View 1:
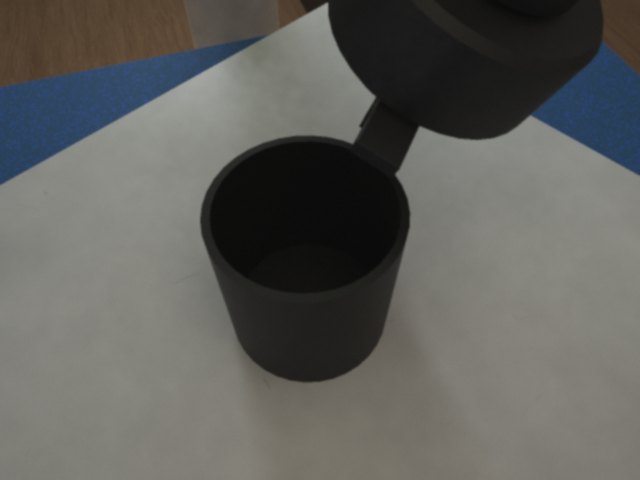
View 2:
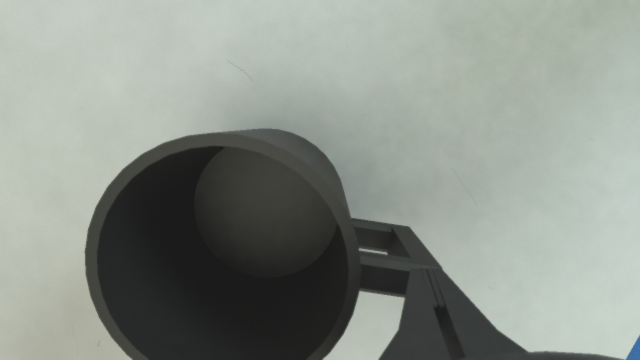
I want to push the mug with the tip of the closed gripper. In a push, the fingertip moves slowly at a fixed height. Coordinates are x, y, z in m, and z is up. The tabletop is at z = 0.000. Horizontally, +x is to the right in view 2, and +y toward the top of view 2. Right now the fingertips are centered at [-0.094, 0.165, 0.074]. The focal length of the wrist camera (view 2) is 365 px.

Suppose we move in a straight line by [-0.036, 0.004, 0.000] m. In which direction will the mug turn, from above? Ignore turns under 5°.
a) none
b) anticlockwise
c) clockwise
a

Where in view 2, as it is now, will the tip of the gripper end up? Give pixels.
[305, 269]

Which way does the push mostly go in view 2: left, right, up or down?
left

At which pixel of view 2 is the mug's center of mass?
[268, 228]

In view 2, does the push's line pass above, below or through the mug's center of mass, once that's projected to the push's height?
Through it
